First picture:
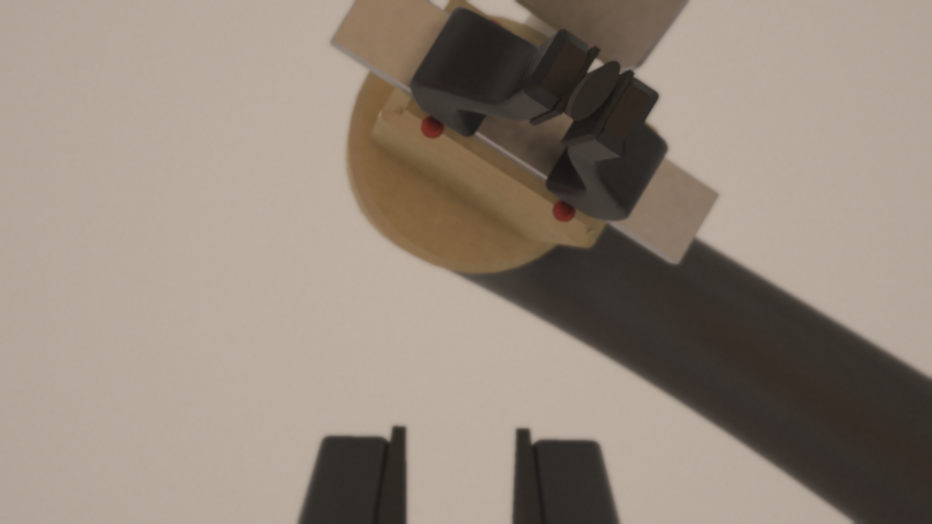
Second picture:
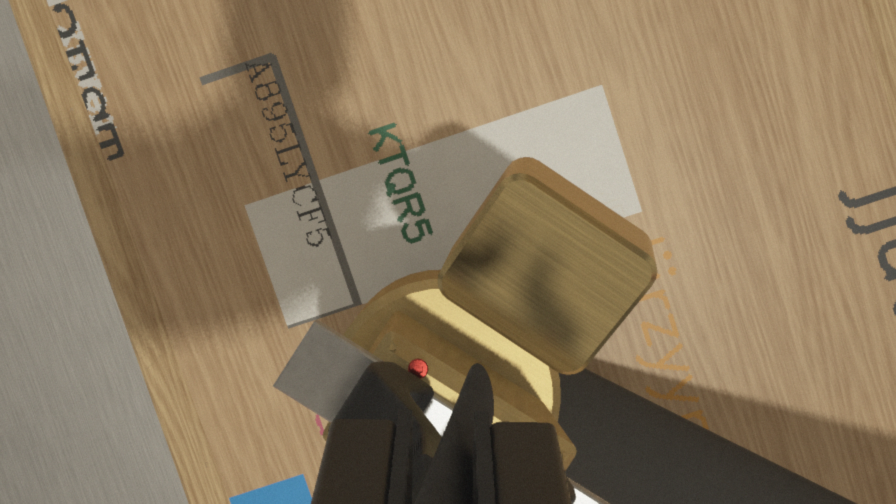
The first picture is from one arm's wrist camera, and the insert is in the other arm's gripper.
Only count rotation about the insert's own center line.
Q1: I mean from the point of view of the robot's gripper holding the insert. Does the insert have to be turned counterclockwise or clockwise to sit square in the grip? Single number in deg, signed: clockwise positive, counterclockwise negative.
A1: 4
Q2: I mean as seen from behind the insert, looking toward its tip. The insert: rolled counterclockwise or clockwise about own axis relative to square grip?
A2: counterclockwise
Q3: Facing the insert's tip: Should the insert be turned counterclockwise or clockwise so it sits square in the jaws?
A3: counterclockwise
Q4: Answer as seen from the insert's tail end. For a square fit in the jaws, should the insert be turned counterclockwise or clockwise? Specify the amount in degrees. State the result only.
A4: 4 degrees clockwise
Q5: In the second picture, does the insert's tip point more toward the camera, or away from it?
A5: away
